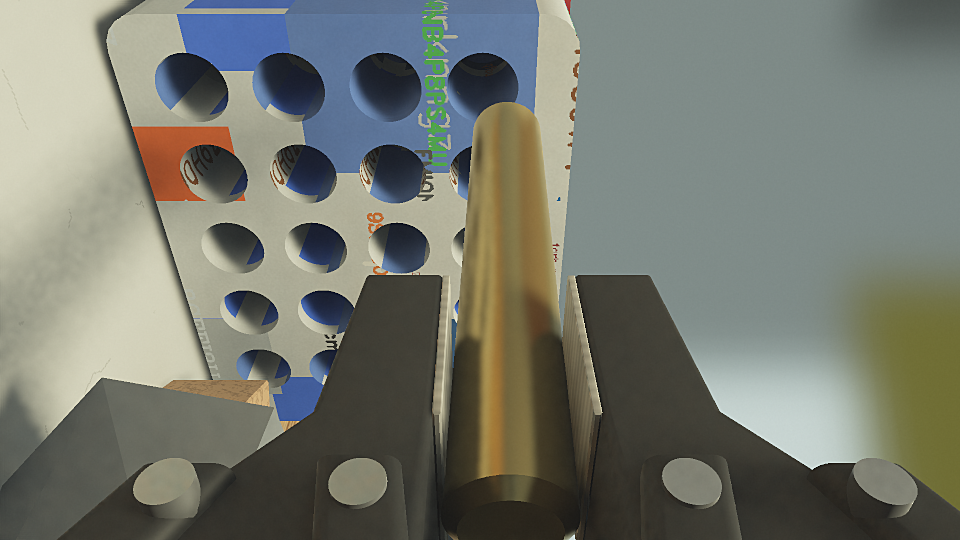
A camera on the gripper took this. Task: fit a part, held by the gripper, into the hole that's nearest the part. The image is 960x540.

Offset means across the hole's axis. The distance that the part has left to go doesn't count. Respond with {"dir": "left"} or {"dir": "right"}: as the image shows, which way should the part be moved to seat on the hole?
{"dir": "left"}

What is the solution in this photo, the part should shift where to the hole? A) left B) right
A

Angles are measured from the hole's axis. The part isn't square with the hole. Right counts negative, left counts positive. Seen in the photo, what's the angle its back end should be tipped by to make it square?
-2°

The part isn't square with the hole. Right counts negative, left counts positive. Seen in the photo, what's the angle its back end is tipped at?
2°
